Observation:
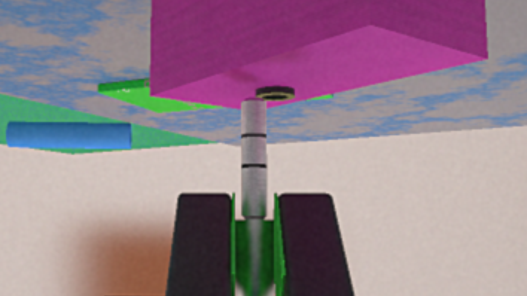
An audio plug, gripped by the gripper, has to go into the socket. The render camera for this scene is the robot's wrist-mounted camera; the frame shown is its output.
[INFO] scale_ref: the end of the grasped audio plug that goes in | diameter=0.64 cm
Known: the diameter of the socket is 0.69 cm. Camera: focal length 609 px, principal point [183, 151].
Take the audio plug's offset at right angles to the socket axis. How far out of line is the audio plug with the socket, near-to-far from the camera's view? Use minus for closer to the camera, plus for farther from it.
-9 mm
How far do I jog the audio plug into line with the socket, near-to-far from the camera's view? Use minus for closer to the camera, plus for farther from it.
+9 mm
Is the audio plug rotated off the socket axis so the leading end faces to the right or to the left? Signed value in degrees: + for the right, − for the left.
0
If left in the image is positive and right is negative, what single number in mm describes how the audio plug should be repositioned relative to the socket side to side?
-5 mm
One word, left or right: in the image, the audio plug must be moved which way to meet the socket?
right
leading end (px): [253, 99]
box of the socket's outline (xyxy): [261, 94, 288, 99]
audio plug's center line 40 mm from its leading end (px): [254, 261]
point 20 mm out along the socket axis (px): [275, 172]
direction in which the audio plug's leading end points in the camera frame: [0.01, -0.99, 0.12]
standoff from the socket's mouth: 2 mm
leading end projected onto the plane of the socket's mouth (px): [253, 90]
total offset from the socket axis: 11 mm
